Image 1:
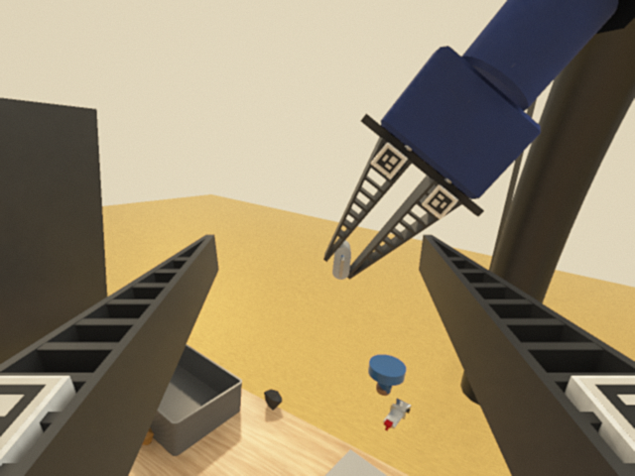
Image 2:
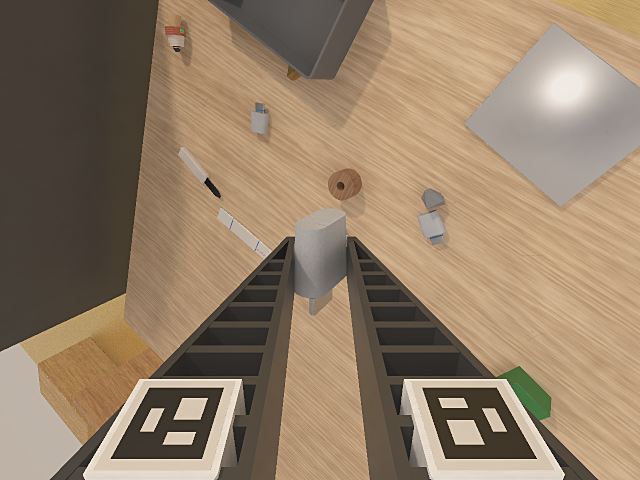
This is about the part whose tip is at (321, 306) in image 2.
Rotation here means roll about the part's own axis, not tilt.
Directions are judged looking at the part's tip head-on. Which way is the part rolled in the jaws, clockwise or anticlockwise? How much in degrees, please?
Anticlockwise, 32°

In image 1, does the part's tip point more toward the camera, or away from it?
Toward
